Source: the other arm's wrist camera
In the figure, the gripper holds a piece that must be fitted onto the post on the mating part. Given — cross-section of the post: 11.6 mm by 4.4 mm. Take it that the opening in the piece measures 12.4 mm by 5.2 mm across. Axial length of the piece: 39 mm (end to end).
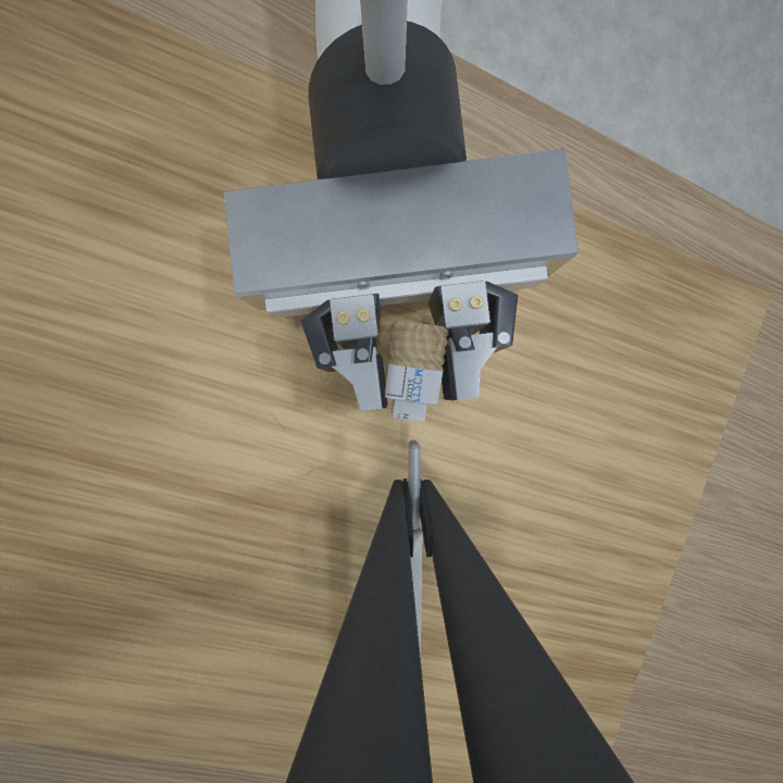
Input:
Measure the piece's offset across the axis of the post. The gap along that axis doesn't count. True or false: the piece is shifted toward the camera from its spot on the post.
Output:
False
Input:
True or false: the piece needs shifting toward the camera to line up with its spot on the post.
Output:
True
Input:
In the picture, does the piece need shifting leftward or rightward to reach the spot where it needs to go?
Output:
It needs shifting rightward.
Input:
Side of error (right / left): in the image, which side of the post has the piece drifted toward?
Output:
Left
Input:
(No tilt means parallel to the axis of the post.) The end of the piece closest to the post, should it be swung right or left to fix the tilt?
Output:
It should be swung right.
